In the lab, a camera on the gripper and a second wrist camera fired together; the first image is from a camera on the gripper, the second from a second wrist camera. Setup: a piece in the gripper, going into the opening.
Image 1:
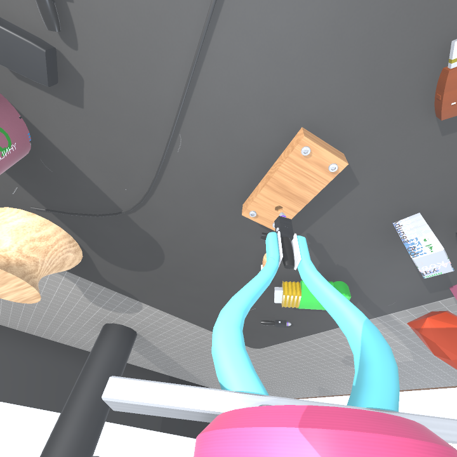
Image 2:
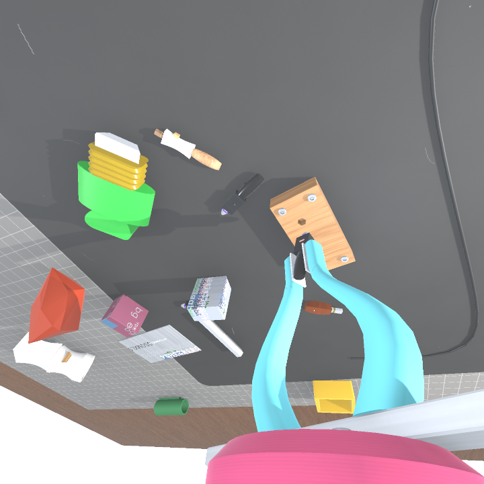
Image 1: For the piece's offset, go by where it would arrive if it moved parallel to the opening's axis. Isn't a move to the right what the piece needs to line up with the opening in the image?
No

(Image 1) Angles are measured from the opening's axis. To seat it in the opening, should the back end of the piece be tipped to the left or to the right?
left

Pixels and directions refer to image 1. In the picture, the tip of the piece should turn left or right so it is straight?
right

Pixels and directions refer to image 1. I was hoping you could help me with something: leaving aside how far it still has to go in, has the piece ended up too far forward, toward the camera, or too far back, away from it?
forward

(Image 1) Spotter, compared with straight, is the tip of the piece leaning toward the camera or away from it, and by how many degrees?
Toward the camera, 8.9°

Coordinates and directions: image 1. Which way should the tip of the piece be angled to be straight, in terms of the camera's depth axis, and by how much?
Away from the camera, 8.9°

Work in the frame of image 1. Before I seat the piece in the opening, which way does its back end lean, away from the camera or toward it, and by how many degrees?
Away from the camera, by 8.9 degrees.
